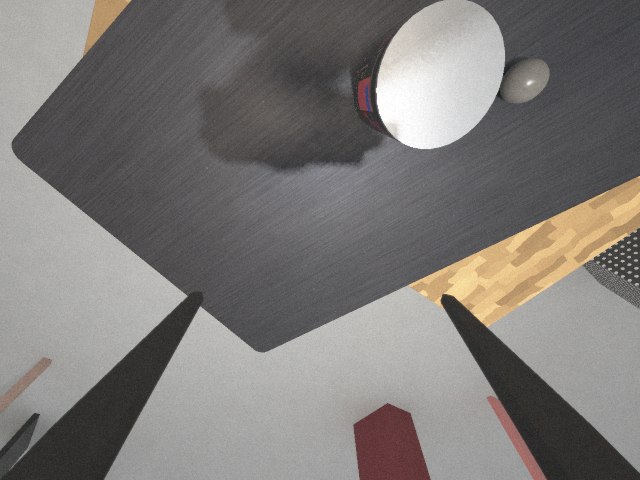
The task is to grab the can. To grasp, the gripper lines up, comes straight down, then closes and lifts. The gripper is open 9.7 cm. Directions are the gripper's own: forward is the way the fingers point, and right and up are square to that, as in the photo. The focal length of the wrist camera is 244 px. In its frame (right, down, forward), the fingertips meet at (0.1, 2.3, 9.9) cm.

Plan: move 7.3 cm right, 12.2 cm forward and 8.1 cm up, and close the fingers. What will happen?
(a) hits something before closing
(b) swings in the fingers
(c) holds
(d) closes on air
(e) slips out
c

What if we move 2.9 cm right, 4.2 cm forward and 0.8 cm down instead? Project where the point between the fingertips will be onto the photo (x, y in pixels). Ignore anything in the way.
(371, 256)

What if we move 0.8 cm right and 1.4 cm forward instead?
(339, 275)
